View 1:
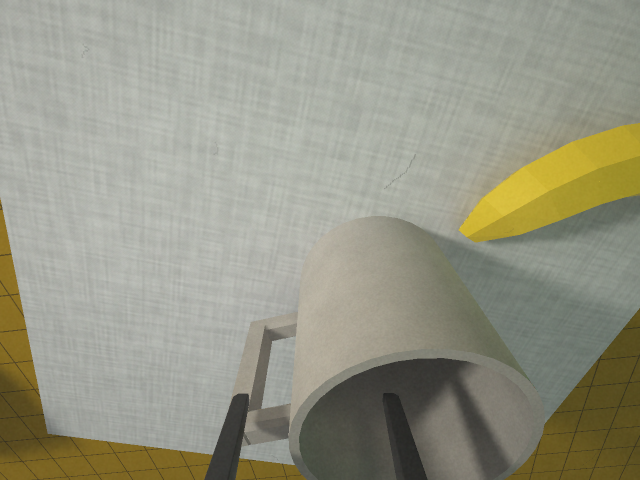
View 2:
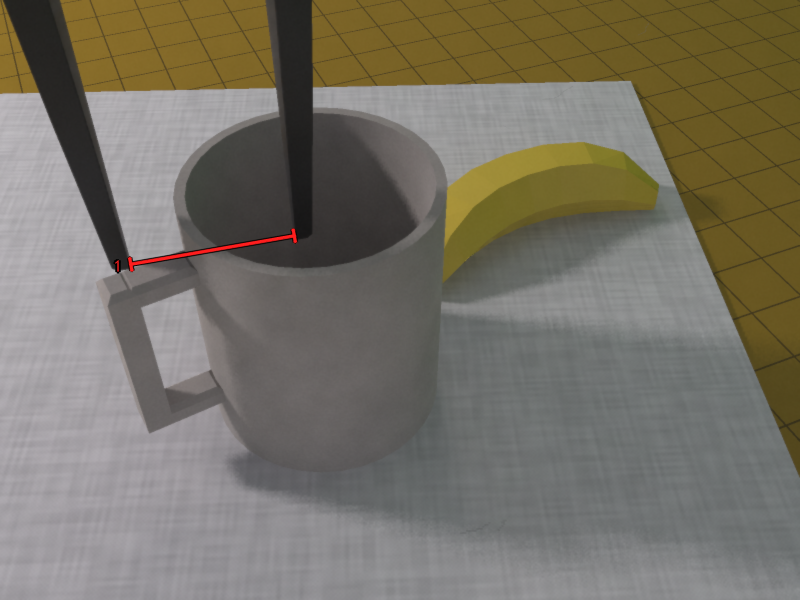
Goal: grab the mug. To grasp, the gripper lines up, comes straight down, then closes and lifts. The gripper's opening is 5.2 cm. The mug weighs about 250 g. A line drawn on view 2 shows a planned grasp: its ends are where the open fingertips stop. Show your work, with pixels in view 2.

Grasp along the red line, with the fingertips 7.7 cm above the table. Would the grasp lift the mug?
Open fingertips: (130, 264) and (294, 235)
Way in: clear.
The fingers overlap it by 1.9 cm from their tips.
Width at the pads: 0.3 cm
Once gripped, the pads press on it head-on.
Weight: about 250 g
Center of mass: (306, 312), 3.5 cm horizontally from the middle of where it's gripped
The pads can hold that.
Answer: Yes.
